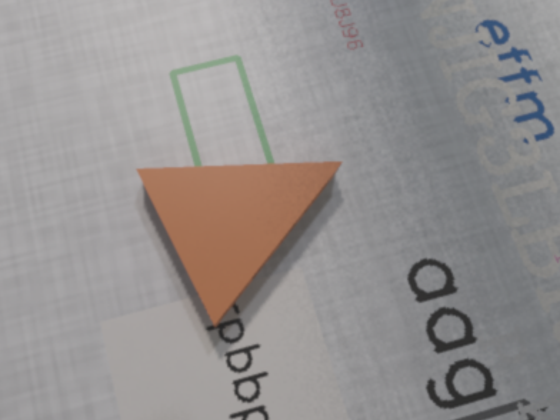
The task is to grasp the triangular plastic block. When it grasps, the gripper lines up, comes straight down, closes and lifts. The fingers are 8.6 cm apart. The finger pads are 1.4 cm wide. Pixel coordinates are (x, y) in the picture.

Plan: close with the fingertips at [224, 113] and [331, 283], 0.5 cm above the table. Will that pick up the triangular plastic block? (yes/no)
yes
